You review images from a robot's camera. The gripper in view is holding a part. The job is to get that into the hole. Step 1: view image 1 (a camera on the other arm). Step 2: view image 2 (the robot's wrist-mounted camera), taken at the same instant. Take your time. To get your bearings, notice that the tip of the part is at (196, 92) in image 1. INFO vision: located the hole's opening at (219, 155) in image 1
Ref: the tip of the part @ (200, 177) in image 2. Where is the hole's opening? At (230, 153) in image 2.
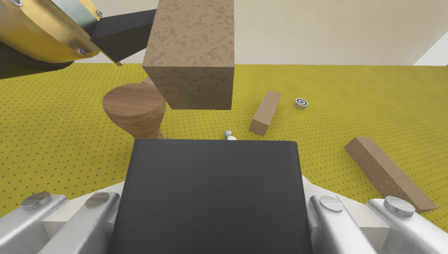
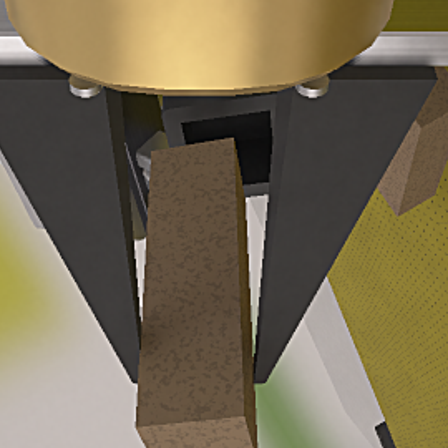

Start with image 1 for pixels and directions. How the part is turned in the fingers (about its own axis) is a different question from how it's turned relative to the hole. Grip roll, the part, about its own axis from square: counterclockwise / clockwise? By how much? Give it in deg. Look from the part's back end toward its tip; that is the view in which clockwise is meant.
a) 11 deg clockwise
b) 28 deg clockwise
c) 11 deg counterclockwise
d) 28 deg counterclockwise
c

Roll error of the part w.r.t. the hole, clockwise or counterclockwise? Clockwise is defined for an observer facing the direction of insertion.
counterclockwise

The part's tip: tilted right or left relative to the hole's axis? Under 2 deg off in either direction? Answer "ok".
ok

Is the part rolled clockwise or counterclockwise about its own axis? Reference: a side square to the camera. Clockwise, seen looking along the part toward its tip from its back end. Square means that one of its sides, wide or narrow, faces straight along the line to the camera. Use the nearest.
clockwise

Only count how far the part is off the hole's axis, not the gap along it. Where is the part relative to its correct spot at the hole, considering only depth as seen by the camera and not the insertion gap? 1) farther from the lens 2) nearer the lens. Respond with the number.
2

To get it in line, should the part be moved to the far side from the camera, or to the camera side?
To the far side from the camera, 8 mm.
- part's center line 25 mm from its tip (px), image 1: (200, 43)
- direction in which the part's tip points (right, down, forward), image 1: [-0.02, 0.93, -0.36]
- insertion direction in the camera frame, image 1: [-0.03, 0.93, -0.36]
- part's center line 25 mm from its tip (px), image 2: (200, 229)
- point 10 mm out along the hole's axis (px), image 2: (231, 171)
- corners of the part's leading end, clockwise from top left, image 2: (151, 151), (233, 137), (245, 202), (170, 213)
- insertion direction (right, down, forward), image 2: [0.00, -0.84, 0.55]
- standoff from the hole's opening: 22 mm
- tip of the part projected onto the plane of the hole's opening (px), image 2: (200, 136)
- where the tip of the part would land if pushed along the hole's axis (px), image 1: (190, 149)

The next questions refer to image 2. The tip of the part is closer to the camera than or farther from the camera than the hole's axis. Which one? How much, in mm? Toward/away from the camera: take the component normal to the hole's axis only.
8 mm closer

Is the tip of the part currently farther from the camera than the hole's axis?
no
